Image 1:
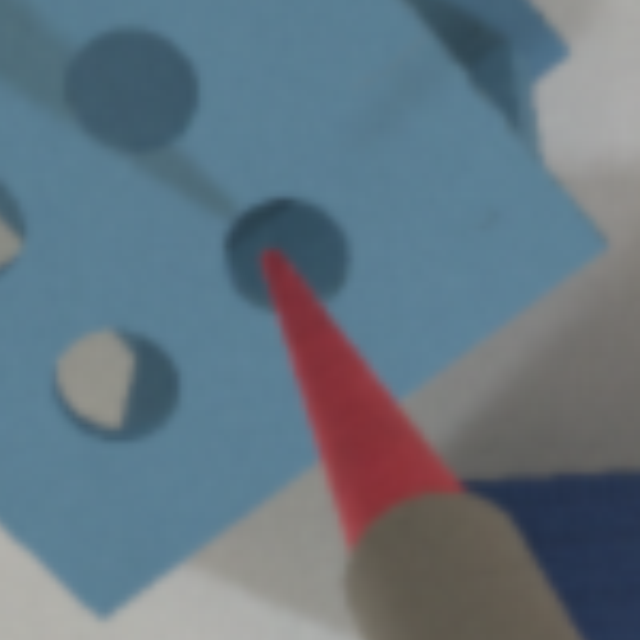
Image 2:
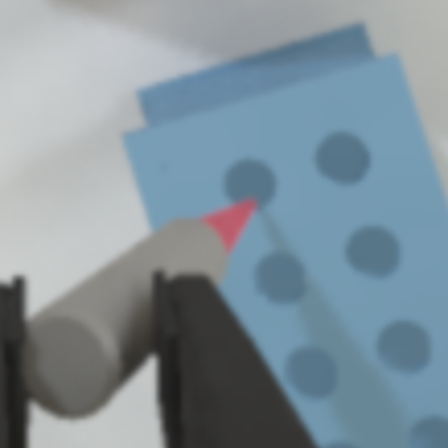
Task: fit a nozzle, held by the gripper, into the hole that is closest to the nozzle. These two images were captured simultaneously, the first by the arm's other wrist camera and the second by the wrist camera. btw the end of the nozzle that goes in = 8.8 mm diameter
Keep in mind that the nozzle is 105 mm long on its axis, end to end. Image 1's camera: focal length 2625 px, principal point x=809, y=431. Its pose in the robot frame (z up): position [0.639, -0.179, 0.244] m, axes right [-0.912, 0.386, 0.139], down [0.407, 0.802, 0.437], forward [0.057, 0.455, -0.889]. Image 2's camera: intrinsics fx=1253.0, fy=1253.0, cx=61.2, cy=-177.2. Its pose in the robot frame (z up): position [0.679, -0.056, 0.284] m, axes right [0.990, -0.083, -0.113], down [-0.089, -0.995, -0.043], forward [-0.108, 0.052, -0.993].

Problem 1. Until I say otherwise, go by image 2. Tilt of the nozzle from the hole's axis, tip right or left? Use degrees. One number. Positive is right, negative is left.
12.3

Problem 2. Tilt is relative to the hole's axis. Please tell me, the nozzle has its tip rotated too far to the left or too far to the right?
Too far to the right.

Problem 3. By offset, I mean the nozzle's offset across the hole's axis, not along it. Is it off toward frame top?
No

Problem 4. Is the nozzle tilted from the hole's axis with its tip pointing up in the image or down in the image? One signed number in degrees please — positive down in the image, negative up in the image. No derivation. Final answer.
5.3

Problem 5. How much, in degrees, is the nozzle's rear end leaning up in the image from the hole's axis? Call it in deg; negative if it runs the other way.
5.3
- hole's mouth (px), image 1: x=287, y=257
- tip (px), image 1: x=272, y=259
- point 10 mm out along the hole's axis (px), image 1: x=281, y=308
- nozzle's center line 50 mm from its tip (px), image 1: x=434, y=574
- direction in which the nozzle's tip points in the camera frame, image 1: [-0.36, -0.43, 0.83]
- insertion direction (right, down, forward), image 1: [-0.14, -0.44, 0.89]
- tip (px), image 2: x=252, y=203
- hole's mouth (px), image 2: x=250, y=186
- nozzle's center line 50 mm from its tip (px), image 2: x=188, y=257
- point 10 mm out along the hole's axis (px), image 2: x=252, y=200
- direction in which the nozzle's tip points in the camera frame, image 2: [0.32, 0.13, 0.94]
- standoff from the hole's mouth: 5 mm
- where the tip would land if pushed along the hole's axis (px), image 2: x=251, y=196
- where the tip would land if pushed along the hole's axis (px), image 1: x=274, y=236

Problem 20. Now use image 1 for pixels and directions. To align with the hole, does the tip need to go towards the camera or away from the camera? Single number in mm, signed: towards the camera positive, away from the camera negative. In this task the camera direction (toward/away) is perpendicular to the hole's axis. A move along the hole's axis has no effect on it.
-2

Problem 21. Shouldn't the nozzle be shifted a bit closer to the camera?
No
